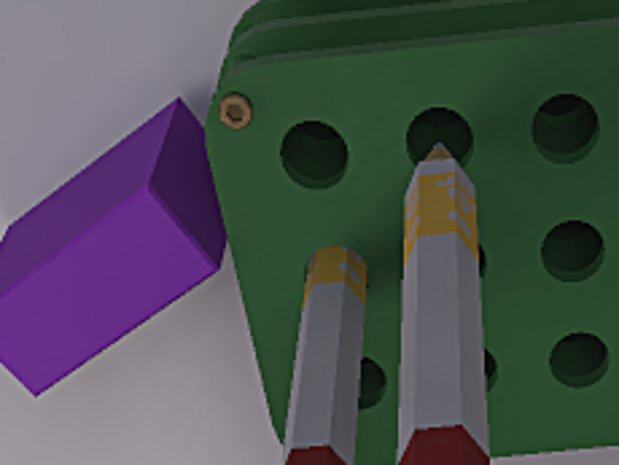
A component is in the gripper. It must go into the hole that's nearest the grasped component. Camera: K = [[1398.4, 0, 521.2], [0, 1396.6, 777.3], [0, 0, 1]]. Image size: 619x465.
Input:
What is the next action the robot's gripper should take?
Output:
It's lined up and straight, so slide it straight in.
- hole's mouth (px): (439, 142)
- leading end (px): (439, 145)
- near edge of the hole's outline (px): (439, 107)
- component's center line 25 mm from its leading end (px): (440, 218)
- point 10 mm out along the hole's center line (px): (440, 170)
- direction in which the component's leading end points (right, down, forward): [-0.05, -0.70, 0.71]
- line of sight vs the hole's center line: 20°
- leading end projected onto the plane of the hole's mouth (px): (439, 142)
